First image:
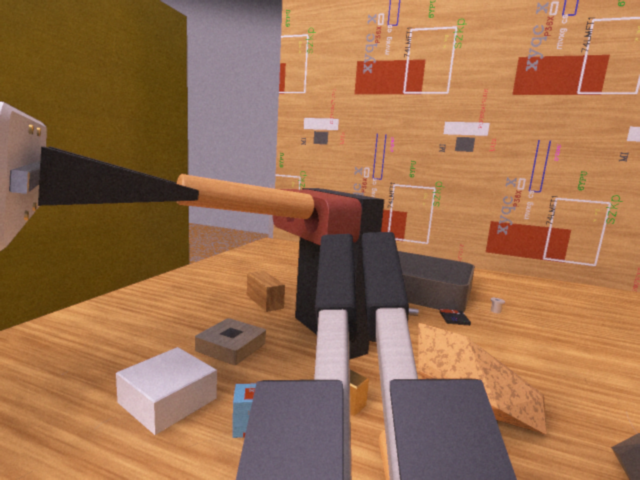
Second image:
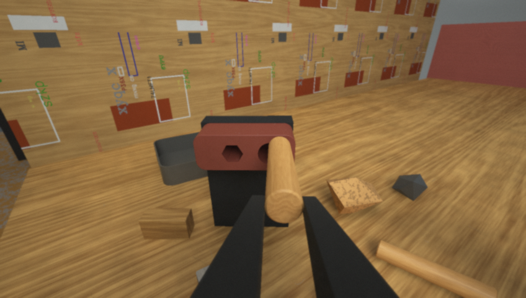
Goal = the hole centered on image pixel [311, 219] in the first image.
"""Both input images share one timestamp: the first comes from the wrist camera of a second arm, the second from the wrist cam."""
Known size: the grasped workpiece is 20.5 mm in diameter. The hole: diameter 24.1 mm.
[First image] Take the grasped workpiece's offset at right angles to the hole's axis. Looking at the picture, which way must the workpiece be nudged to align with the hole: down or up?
Down
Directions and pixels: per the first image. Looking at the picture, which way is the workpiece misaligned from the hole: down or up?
Up
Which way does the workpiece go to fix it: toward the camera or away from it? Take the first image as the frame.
Away from the camera, 11.0 mm.
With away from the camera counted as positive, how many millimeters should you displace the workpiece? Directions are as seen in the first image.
11.0 mm
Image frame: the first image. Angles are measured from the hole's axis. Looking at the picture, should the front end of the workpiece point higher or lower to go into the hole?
higher
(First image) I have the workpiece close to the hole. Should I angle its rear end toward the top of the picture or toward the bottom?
Bottom
